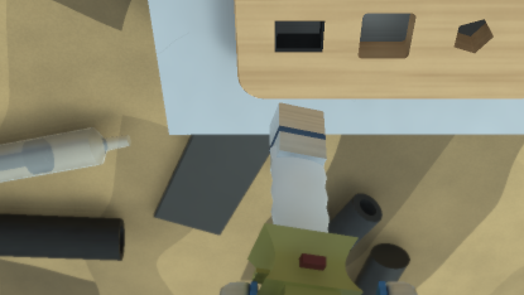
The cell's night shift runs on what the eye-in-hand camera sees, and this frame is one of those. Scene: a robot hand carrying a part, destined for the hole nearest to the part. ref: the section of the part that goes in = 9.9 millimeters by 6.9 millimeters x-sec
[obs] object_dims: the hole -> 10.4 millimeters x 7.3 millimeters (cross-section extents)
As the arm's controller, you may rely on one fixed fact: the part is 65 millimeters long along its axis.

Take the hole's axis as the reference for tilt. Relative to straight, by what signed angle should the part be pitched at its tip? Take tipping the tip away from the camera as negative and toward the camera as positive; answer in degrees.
-5°
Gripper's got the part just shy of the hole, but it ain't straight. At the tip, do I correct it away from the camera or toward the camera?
Away
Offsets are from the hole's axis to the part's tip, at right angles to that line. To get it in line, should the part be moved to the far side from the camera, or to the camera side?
To the camera side, 1.1 mm.
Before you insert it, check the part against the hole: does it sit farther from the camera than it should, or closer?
Farther
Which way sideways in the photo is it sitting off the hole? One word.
left
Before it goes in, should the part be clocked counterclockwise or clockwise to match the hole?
counterclockwise
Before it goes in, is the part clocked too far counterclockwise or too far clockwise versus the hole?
clockwise
